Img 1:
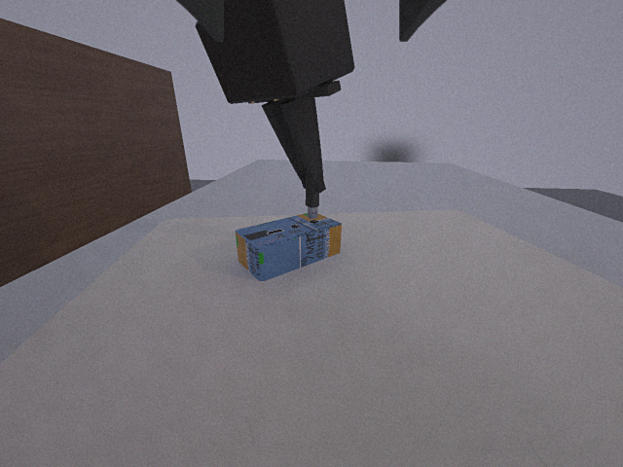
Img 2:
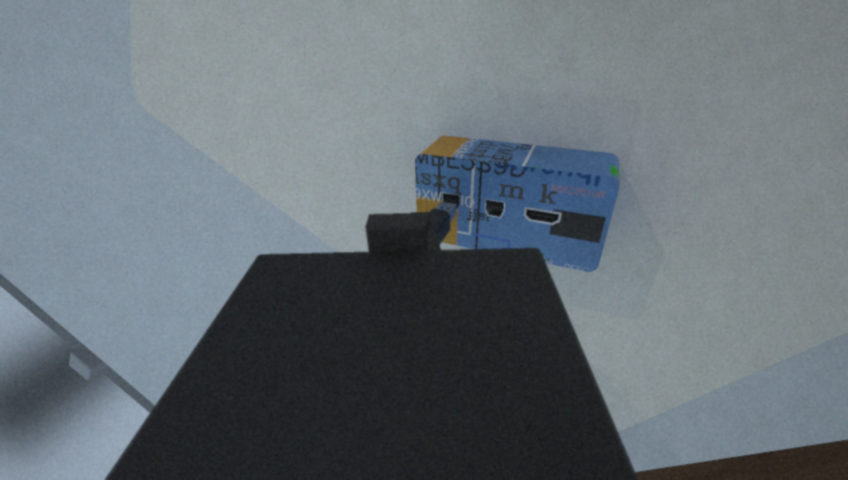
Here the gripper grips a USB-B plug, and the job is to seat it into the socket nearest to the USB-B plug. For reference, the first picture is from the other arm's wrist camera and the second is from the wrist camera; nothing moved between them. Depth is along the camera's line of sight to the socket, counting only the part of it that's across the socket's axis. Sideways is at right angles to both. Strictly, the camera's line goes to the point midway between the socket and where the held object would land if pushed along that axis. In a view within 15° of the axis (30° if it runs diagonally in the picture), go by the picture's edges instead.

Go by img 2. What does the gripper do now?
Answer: Move the USB-B plug 1.7 mm left and 2.1 mm closer to the camera. Then push it straight in.
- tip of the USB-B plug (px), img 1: (312, 217)
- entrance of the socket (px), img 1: (313, 221)
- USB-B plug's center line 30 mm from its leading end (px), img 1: (312, 187)
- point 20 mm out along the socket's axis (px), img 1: (314, 202)
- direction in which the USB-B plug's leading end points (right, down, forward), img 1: [-0.01, 0.92, 0.38]
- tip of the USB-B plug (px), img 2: (448, 209)
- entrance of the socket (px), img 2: (450, 201)
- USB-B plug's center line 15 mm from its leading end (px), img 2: (437, 223)
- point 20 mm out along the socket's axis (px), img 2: (436, 219)
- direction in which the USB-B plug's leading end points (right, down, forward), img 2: [0.39, -0.50, 0.77]
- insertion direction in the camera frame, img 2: [0.38, -0.50, 0.78]
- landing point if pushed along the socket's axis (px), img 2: (451, 206)
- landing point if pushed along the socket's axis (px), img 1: (312, 220)

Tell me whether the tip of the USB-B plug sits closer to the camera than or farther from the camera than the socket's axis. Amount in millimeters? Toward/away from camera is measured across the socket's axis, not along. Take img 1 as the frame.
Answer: farther, 2.0 mm

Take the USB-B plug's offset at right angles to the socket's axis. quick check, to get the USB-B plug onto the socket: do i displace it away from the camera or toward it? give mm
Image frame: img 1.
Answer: toward the camera, 2.0 mm
